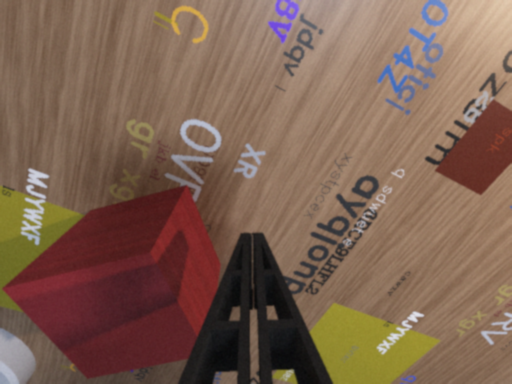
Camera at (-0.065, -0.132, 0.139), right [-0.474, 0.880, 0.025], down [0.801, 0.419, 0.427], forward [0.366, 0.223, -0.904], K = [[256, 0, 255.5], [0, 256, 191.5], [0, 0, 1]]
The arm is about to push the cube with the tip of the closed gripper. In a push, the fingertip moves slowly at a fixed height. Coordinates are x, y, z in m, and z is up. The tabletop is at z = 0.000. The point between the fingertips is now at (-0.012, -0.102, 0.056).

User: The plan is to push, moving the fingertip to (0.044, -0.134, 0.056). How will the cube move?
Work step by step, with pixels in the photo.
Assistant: The push goes from (252, 242) to (132, 306).
In the photo, it goes mostly left.
The center of mass is at (141, 273). Projected to the push's height, it's at (120, 312).
The push's line passes through the center of mass.
Pushing left, through the center of mass, slides it with almost no turn.
Answer: It slides along with almost no turn.

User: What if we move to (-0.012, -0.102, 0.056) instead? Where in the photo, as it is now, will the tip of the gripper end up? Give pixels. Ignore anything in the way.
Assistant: (252, 241)

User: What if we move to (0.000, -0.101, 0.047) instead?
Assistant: (242, 249)

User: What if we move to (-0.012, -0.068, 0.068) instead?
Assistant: (330, 293)

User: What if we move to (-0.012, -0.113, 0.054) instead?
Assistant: (228, 228)

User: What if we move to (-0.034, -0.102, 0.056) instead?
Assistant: (281, 196)

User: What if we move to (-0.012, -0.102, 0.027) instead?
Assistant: (251, 206)

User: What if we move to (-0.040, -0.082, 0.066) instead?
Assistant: (344, 221)
